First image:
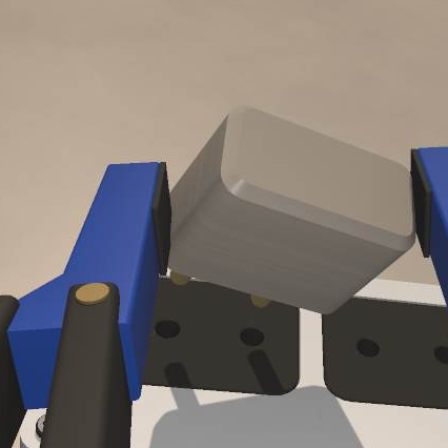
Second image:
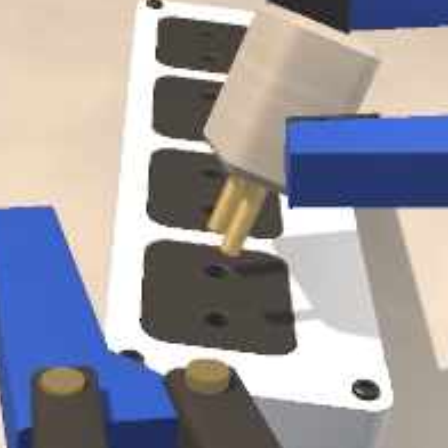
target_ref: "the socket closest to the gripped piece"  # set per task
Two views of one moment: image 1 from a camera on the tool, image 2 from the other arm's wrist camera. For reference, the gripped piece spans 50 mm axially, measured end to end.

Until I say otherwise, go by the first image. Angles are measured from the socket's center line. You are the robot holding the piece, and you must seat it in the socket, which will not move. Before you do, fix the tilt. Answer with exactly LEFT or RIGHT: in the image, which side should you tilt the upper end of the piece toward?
LEFT
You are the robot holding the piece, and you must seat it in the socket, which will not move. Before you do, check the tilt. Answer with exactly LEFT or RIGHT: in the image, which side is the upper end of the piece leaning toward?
RIGHT
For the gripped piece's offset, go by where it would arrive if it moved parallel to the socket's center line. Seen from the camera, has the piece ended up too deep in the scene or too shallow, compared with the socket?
Too deep
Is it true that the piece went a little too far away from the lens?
Yes
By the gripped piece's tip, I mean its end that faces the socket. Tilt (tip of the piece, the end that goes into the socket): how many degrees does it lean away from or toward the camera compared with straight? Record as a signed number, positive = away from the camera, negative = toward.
15°
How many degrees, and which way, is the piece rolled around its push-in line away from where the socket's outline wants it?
2° counterclockwise.
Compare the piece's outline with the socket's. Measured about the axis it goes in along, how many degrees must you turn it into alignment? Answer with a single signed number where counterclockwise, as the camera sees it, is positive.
-2 degrees
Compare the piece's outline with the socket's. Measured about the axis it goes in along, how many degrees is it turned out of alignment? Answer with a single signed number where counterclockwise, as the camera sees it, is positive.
+2 degrees
